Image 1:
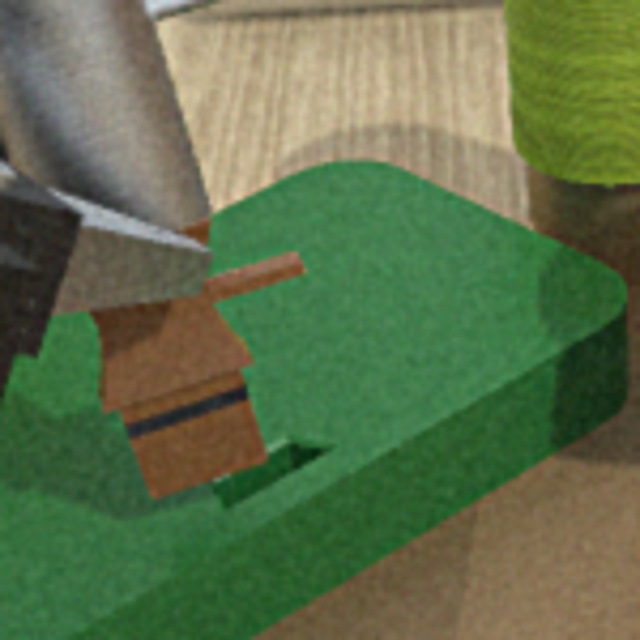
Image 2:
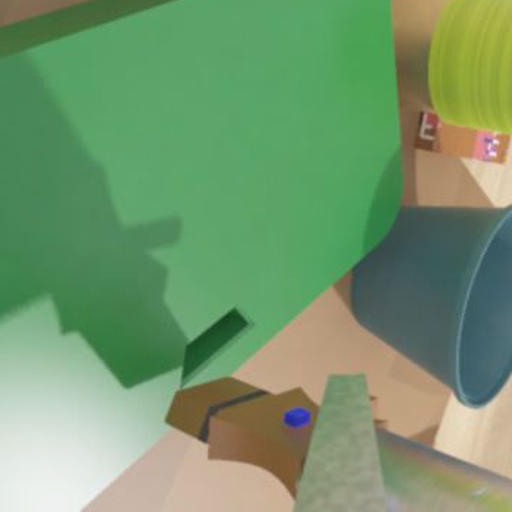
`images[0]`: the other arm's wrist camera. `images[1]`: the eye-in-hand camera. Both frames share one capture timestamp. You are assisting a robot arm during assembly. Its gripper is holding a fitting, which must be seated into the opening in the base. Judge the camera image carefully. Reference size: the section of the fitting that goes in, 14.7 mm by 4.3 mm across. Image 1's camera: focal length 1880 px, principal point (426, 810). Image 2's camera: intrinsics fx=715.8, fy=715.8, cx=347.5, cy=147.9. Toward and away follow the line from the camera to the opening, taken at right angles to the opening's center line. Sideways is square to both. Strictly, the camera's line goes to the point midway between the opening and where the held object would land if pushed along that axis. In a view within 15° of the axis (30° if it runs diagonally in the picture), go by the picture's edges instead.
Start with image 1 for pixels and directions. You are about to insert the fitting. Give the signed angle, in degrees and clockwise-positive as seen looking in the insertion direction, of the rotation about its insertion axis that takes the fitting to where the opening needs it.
-24°
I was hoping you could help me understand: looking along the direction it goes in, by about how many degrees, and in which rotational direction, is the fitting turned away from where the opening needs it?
24° clockwise
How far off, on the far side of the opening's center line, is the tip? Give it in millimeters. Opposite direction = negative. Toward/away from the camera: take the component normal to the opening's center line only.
-7
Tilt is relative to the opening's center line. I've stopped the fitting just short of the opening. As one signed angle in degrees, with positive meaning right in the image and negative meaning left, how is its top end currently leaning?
-6°
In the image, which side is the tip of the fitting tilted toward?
Right
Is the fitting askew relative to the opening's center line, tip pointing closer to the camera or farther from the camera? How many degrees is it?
6° closer
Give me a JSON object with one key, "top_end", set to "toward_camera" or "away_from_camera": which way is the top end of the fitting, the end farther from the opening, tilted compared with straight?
{"top_end": "away_from_camera"}
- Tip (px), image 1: (207, 472)
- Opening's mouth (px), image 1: (264, 467)
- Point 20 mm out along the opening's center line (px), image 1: (237, 327)
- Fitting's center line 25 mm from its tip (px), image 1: (143, 282)
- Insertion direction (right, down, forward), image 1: [0.10, 0.69, 0.71]
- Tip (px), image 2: (201, 396)
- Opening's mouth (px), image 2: (216, 340)
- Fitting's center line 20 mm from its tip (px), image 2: (290, 435)
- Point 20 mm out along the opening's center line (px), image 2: (306, 382)
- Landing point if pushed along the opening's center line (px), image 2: (178, 383)
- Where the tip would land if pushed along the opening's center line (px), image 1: (215, 508)
